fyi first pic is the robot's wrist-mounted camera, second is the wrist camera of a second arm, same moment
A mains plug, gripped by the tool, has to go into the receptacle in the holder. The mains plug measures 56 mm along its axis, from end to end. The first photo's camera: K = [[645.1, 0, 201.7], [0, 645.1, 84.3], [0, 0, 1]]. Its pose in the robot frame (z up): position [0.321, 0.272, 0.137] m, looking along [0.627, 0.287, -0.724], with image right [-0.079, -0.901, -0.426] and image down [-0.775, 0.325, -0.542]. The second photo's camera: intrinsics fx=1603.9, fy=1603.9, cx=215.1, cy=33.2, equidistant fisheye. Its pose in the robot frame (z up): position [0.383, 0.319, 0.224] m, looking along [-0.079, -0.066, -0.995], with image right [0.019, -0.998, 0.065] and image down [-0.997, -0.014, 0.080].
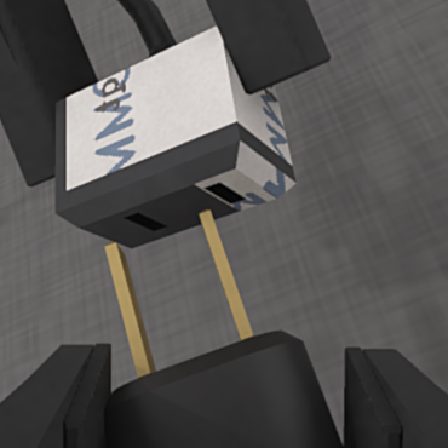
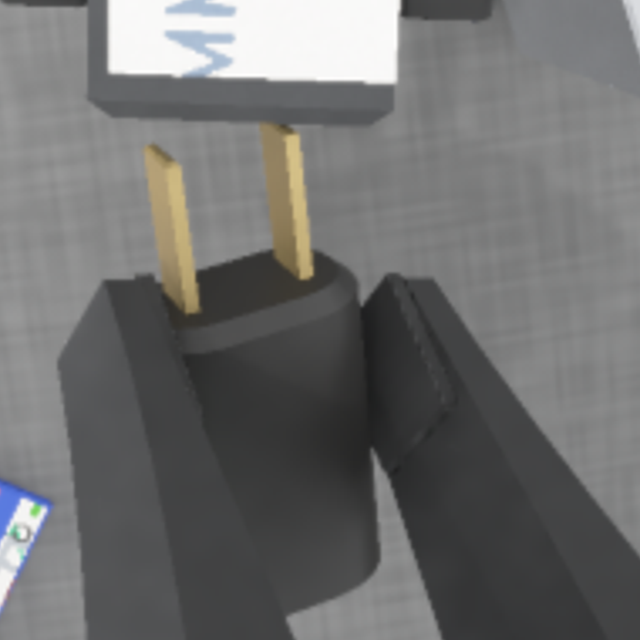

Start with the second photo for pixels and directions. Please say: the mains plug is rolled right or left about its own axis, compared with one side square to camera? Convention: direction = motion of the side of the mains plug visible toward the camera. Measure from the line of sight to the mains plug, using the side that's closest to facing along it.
Right
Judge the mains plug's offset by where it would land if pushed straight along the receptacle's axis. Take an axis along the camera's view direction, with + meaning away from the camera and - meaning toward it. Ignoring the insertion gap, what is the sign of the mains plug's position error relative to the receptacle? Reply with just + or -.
-
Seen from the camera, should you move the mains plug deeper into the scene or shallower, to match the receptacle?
Deeper
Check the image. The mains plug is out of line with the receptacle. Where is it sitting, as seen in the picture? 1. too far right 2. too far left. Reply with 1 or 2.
2
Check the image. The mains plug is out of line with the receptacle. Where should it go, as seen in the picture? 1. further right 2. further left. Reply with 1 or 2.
1
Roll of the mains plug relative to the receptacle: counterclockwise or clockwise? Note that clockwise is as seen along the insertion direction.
Clockwise
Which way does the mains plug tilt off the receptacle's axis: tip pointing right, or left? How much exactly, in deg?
8 degrees left
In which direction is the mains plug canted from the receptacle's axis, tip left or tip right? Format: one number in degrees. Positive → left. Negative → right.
8
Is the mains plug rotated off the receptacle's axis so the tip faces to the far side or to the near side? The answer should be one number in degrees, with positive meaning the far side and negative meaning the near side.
-9
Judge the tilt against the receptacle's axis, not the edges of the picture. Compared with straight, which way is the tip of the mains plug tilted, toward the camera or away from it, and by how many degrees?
Toward the camera, 9°
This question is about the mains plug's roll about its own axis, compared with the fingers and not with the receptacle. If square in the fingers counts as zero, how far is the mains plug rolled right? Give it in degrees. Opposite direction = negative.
-4
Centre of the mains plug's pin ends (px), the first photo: (160, 232)
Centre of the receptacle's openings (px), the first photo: (184, 208)
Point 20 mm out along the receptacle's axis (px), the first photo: (202, 367)
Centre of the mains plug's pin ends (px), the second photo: (220, 137)
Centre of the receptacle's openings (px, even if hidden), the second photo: (256, 110)
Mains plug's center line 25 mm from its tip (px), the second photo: (247, 354)
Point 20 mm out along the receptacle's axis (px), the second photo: (250, 300)
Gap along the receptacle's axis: 2.6 mm
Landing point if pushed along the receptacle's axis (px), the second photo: (220, 111)
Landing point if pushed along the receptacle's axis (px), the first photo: (158, 213)
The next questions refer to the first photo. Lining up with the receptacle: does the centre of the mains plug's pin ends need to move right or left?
Right
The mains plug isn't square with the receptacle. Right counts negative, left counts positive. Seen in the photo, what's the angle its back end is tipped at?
-11°
